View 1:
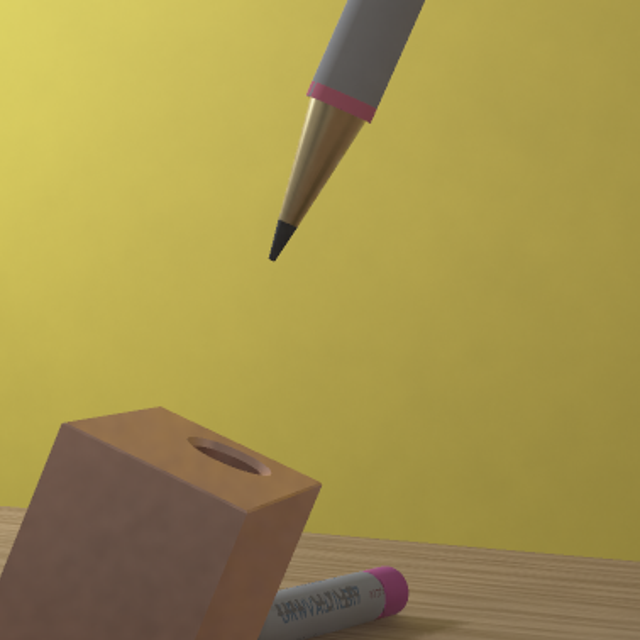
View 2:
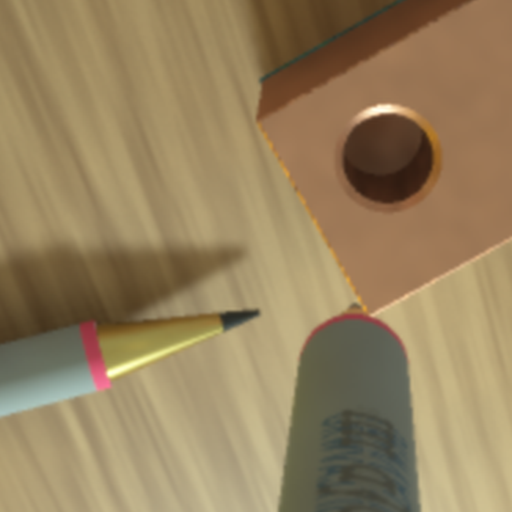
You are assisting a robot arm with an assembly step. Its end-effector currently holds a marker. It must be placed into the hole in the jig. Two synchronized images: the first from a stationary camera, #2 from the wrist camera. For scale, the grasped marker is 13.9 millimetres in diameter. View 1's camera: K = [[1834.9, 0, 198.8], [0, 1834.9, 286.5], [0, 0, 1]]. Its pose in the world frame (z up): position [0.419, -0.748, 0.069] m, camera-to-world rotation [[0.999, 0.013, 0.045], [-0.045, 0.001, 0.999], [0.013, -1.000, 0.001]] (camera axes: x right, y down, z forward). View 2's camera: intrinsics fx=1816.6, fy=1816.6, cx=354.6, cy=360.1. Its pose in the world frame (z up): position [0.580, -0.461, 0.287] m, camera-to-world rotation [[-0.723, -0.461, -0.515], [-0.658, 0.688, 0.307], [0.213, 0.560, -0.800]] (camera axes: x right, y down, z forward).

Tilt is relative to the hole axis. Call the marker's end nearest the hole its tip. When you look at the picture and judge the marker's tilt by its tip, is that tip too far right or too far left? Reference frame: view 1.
The tip is too far left.

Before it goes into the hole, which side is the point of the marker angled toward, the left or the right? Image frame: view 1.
It's angled toward the left.

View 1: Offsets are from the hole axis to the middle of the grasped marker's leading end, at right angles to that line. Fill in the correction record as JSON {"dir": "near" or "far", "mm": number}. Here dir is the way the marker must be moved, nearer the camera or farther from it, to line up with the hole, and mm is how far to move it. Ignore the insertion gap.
{"dir": "near", "mm": 15.5}

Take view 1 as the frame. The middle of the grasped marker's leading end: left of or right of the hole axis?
Left
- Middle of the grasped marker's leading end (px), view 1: (271, 260)
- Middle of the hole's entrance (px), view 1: (229, 455)
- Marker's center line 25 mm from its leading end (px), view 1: (322, 144)
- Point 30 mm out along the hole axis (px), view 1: (288, 311)
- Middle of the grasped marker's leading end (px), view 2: (355, 307)
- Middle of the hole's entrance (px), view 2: (388, 159)
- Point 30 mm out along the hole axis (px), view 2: (397, 191)
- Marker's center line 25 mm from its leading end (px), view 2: (353, 352)
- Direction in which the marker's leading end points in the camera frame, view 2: [0.01, -0.26, 0.97]
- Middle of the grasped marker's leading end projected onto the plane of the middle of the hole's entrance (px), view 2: (348, 255)
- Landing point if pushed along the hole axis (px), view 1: (202, 428)

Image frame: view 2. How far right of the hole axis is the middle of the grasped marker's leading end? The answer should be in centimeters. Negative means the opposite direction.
-0.64

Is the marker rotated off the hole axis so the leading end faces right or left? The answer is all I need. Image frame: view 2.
Right

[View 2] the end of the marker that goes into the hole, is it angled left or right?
right
